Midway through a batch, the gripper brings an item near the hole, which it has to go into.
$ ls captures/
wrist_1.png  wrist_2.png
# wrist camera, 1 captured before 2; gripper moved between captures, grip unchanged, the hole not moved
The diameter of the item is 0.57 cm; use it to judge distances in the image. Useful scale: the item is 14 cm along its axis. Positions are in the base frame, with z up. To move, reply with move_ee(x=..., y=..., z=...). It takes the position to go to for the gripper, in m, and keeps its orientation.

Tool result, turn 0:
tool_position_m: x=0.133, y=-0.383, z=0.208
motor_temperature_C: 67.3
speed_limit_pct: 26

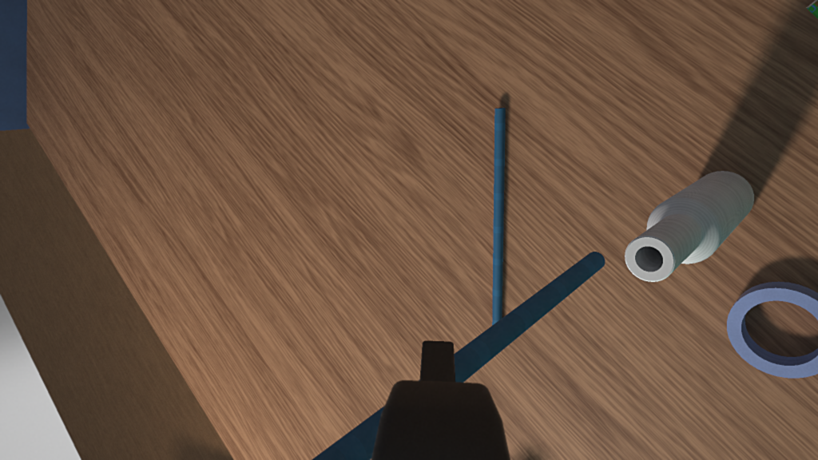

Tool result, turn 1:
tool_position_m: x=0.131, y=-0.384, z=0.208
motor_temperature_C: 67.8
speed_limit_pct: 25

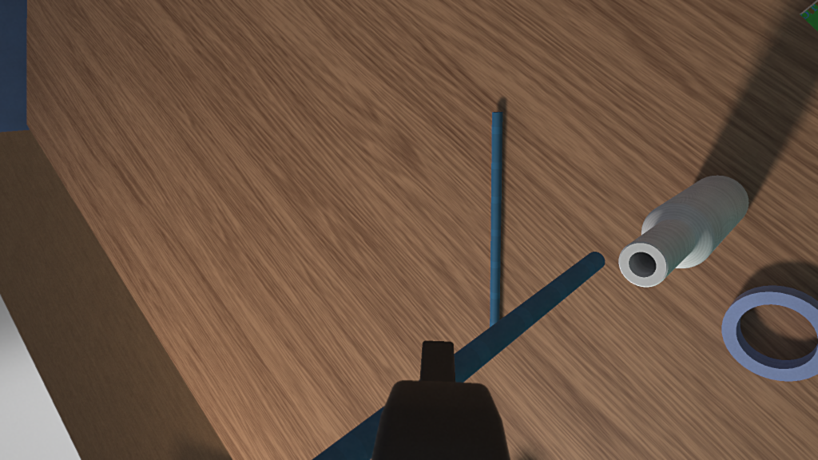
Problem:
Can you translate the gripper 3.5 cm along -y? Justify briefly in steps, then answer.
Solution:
Now at x=0.131, y=-0.384, z=0.208
Move by x=0.000, y=-0.035, z=0.000
x: 0.131 + 0.000 = 0.131
y: -0.384 - 0.035 = -0.419
z: 0.208 + 0.000 = 0.208
Final answer: move_ee(x=0.131, y=-0.419, z=0.208)

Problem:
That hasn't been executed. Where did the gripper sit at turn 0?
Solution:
x=0.133, y=-0.383, z=0.208
